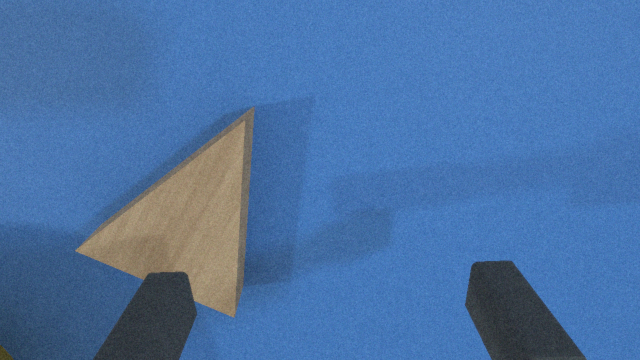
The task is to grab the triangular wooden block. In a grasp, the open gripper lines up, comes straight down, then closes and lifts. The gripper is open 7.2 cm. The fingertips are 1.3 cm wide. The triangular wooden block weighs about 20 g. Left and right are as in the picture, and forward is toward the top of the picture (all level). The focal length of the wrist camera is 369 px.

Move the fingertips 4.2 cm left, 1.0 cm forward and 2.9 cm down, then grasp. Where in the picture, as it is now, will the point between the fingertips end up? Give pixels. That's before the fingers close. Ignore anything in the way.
(198, 201)

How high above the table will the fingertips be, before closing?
1.3 cm

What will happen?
It's held firmly, and lifts cleanly.
